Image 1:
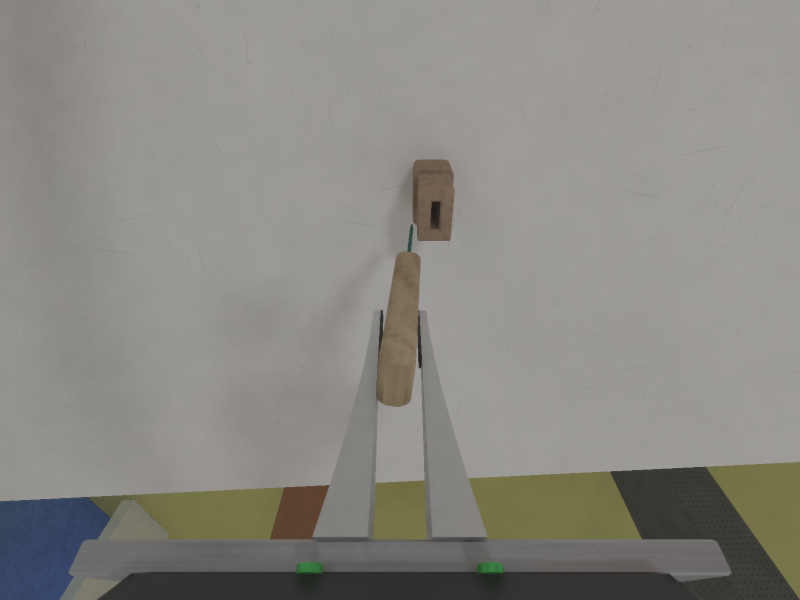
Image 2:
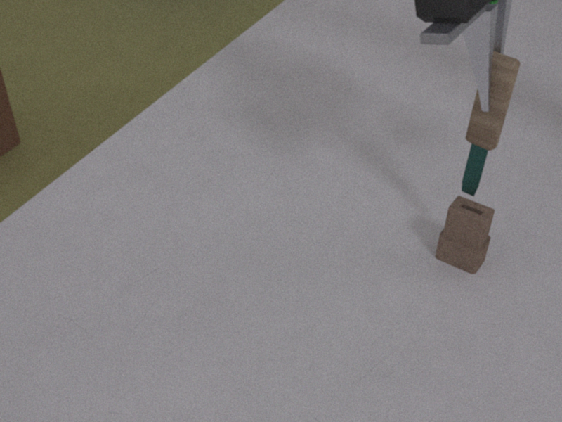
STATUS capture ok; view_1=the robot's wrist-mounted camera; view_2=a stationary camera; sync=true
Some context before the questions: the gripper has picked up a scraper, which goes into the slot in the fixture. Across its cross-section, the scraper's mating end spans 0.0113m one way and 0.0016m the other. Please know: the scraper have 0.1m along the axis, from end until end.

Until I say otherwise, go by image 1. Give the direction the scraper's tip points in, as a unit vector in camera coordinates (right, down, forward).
[0.07, -0.56, 0.83]
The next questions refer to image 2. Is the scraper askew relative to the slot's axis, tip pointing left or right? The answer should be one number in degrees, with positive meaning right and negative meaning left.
-1.3
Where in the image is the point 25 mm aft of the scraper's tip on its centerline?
[475, 162]
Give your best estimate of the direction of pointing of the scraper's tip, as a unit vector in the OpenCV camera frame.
[-0.04, 0.79, 0.61]
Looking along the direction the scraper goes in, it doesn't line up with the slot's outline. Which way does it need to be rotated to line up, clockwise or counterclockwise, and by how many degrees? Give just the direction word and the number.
counterclockwise 4.4
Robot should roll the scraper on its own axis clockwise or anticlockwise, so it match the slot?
anticlockwise
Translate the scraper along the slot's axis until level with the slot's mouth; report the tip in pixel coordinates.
[467, 195]
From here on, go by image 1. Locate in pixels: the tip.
[411, 232]
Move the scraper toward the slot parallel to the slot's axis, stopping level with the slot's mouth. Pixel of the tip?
[411, 231]
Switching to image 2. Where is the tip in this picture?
[467, 193]
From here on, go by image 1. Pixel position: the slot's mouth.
[435, 216]
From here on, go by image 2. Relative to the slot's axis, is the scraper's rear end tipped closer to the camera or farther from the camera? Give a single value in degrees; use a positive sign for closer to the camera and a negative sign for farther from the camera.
-2.7
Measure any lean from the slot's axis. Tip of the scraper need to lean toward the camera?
No
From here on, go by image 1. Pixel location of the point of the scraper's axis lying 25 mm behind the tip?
[408, 256]
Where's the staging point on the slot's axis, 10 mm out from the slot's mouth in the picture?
[436, 224]
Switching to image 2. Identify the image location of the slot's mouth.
[471, 208]
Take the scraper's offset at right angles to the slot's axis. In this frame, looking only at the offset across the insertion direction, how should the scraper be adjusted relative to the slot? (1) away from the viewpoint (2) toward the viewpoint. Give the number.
2
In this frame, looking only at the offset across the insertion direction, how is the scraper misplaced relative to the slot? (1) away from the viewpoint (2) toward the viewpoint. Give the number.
1
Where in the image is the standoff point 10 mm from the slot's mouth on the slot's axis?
[474, 196]
